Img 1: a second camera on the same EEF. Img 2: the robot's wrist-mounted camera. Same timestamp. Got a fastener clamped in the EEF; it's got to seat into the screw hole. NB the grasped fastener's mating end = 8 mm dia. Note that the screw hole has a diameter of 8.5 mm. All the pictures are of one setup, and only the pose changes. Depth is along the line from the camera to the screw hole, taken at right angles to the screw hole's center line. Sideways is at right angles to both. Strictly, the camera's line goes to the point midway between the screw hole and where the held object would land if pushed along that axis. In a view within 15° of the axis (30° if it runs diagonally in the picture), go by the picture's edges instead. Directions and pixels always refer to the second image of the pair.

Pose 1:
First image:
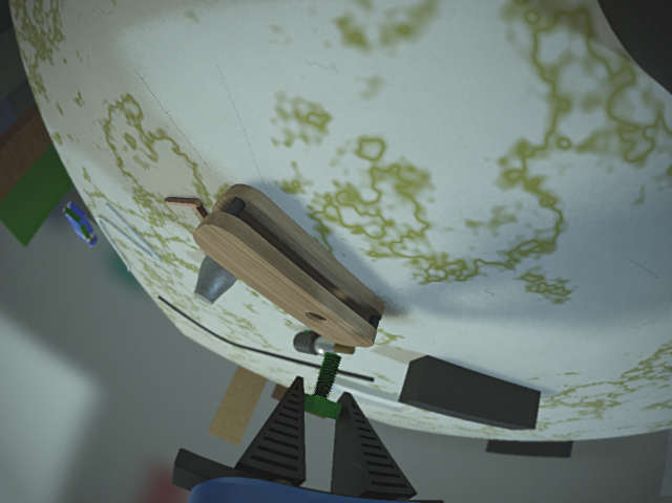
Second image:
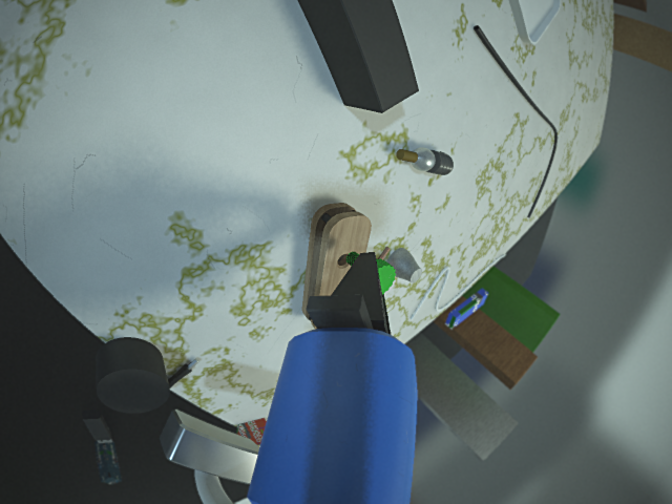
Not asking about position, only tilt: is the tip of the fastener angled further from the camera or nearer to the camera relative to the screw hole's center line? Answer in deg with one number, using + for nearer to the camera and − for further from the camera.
-4

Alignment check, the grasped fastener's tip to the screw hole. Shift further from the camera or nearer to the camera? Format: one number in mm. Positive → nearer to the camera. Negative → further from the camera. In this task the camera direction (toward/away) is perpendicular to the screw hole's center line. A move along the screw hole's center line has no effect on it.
-11.9

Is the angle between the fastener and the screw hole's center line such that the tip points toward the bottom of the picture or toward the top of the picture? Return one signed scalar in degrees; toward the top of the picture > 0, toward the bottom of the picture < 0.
-1
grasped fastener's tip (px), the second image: (351, 257)
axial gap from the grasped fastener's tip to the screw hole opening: 11.9 mm

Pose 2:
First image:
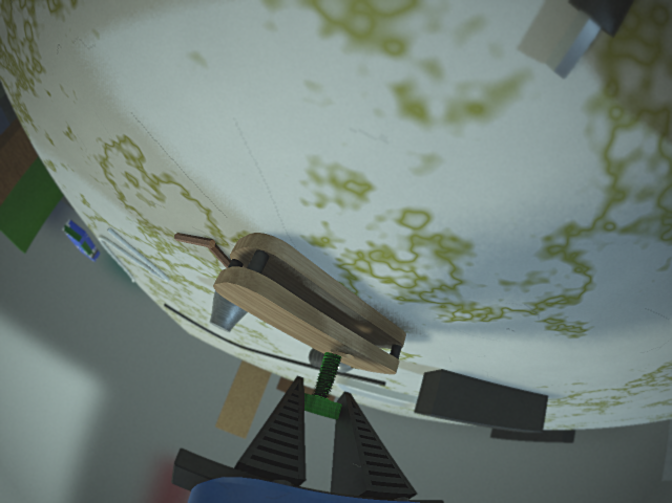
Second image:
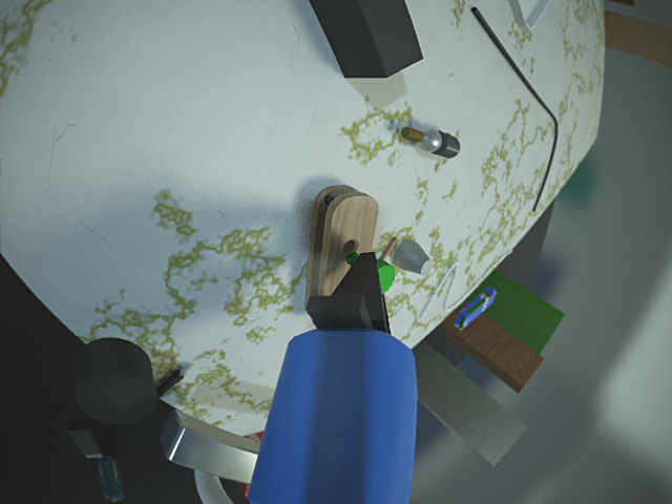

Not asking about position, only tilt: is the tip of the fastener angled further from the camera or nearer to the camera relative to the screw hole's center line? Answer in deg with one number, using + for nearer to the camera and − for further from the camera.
-2

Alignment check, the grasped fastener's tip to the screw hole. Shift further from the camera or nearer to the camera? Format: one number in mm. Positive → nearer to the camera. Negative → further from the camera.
2.9
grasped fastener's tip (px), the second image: (351, 257)
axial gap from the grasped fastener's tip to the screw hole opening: 2.2 mm
